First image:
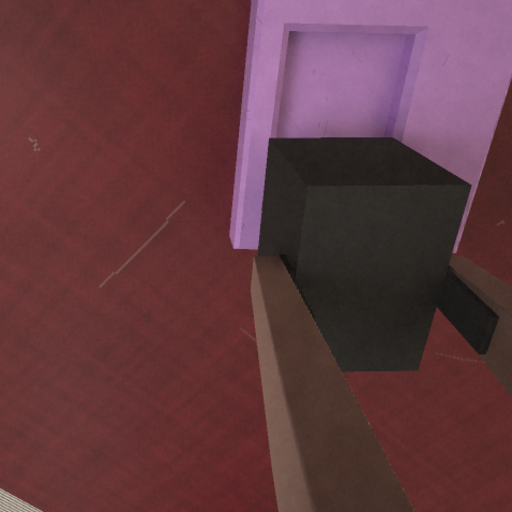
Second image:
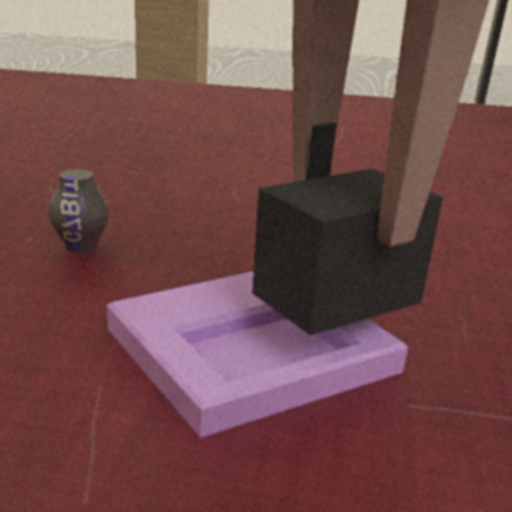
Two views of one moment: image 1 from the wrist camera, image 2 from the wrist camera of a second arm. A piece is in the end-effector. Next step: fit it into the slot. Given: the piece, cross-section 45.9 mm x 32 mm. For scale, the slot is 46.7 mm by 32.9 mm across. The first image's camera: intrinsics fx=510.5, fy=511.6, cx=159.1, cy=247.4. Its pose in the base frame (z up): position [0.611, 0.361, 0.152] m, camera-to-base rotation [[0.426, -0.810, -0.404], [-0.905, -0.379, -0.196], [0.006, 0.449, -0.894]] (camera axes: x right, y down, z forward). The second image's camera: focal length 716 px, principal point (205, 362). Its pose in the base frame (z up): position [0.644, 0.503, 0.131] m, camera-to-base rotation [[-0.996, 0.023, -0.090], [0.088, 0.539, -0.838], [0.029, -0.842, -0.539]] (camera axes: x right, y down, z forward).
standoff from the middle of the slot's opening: 10.4 mm
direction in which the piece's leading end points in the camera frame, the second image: [-0.02, 0.85, 0.53]
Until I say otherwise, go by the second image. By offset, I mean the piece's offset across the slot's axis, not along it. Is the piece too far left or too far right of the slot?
right
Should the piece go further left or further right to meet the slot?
left
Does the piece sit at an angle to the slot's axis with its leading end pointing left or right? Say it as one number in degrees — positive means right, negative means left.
0
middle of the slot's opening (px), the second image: (265, 334)
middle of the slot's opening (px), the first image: (338, 125)
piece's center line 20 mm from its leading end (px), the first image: (342, 252)
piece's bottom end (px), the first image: (318, 219)
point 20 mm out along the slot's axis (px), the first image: (365, 145)
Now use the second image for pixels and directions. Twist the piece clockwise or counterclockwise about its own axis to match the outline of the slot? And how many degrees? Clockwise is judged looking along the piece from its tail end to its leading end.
1 degree clockwise
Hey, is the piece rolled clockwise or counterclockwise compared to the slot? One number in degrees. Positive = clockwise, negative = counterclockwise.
-1
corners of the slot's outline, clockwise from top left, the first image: (291, 31), (419, 34), (379, 205), (269, 203)
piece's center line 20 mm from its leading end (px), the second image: (343, 241)
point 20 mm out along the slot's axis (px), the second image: (270, 280)
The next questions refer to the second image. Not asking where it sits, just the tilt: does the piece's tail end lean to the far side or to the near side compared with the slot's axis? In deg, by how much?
1 degree to the far side
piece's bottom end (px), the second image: (336, 298)
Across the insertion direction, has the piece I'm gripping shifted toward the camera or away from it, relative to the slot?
It has shifted away from the camera.
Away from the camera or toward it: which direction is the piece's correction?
Toward the camera.
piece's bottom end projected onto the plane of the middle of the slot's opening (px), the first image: (308, 205)
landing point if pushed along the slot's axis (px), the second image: (332, 325)
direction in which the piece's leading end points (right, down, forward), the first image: [-0.02, -0.45, 0.89]
